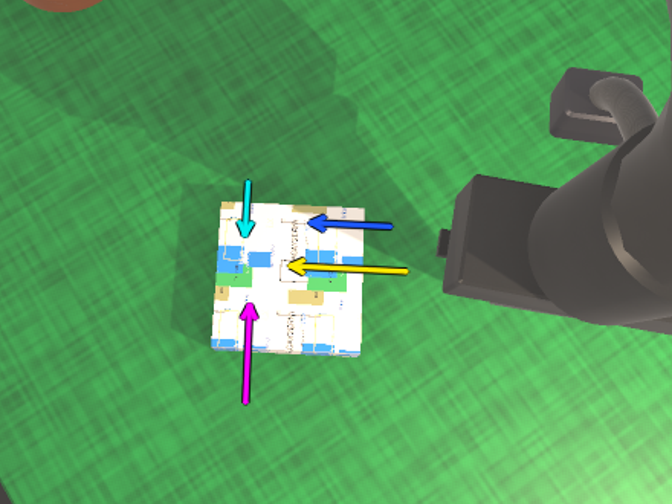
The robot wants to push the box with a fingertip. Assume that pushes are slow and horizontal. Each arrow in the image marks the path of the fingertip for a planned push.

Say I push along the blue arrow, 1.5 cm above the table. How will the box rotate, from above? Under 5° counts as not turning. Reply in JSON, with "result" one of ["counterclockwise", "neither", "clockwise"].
{"result": "counterclockwise"}
